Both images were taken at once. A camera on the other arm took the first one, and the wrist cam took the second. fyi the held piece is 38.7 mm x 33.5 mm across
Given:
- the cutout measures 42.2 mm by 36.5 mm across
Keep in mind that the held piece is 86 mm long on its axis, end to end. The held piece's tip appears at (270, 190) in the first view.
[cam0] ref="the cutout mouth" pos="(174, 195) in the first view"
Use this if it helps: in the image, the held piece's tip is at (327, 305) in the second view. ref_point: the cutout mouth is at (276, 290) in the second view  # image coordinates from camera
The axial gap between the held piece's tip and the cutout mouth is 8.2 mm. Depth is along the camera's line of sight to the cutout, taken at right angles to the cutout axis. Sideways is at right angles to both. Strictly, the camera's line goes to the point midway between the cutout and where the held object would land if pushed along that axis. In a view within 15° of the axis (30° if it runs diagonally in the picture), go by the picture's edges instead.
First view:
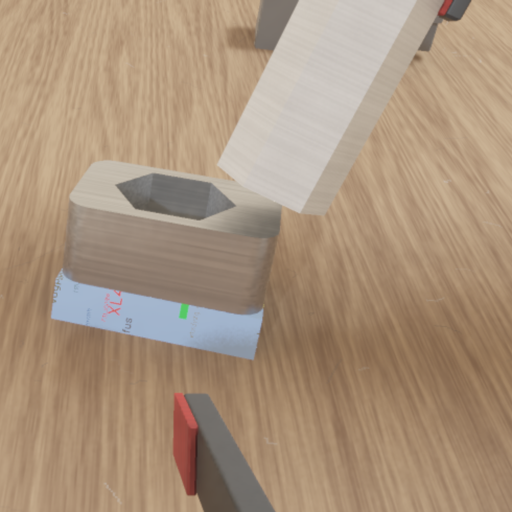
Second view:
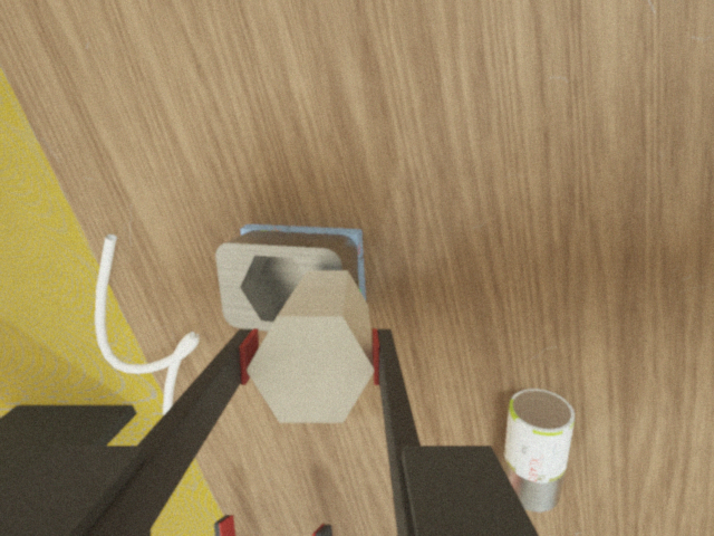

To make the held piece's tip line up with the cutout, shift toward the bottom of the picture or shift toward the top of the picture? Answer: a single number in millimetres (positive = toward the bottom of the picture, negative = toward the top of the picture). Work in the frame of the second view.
-23.0

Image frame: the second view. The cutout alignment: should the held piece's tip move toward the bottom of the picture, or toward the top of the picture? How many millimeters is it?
23.0 mm up

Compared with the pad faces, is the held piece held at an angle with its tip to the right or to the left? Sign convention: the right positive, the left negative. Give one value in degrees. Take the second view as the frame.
0.0

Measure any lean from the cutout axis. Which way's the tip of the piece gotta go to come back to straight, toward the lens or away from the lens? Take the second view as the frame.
Toward

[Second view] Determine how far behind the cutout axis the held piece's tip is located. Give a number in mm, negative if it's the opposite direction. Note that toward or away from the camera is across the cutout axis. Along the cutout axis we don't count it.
-20.5

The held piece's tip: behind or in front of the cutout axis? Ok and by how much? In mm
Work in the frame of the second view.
20.5 mm in front
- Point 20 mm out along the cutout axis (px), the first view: (183, 138)
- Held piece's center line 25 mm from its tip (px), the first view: (307, 120)
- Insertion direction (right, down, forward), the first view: [-0.09, 0.88, 0.47]
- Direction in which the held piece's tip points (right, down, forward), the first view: [-0.39, 0.85, 0.34]
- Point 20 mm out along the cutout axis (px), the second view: (258, 305)
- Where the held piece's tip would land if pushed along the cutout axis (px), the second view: (333, 298)
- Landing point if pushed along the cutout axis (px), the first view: (265, 213)
